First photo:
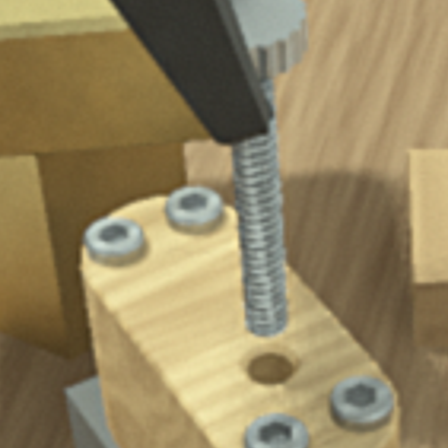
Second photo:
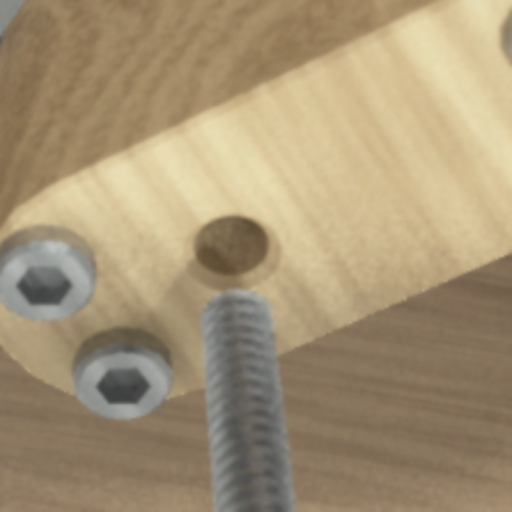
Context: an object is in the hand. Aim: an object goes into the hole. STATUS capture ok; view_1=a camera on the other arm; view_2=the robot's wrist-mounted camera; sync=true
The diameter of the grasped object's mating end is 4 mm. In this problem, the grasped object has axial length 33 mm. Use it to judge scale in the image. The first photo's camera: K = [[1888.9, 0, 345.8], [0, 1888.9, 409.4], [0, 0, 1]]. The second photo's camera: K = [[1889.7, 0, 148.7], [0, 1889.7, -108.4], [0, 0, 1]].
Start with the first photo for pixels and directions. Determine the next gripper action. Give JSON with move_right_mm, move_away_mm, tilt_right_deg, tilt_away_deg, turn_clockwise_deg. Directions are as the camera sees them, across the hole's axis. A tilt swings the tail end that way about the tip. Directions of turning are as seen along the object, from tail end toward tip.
{"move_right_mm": 0.0, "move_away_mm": 0.1, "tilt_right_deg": 0, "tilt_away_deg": 0, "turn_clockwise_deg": 0}
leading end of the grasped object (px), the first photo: (266, 324)
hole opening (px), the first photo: (269, 364)
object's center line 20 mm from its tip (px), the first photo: (254, 146)
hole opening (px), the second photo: (231, 253)
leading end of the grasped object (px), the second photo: (236, 314)
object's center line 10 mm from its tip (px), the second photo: (249, 452)
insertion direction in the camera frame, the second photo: [-0.02, -0.49, 0.87]
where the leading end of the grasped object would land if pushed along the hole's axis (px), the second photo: (230, 253)
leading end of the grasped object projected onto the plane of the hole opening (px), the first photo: (269, 364)
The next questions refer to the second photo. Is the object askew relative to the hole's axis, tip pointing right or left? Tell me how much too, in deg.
0°
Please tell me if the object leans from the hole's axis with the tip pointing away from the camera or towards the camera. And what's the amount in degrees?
0°
